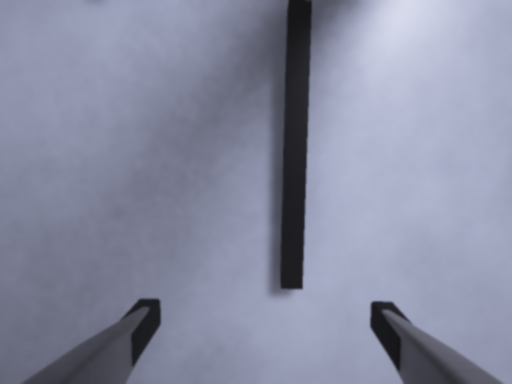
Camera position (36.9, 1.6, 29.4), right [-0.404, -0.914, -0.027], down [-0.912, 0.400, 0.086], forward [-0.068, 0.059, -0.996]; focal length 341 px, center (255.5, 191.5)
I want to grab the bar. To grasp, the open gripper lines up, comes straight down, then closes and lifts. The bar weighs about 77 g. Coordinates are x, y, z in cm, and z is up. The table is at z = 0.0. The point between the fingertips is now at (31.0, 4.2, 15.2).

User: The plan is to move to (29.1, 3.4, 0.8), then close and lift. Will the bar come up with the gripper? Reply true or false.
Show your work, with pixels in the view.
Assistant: Open fingertips: (229, 253) and (335, 254)
Their height above the table: 0.8 cm
Way in: clear.
The fingers overlap it by 1.3 cm from their tips.
Width at the pads: 1.8 cm
Once gripped, the pads press on it head-on.
Weight: about 77 g
Center of mass: (294, 150), 8.8 cm horizontally from the middle of where it's gripped
The pads can hold that.
Answer: true

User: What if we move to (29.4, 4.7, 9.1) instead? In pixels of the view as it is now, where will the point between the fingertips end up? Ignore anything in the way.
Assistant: (267, 294)

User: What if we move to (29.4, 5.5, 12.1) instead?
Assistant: (255, 322)

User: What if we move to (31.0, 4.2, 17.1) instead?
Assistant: (264, 335)

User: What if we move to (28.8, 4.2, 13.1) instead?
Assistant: (282, 333)
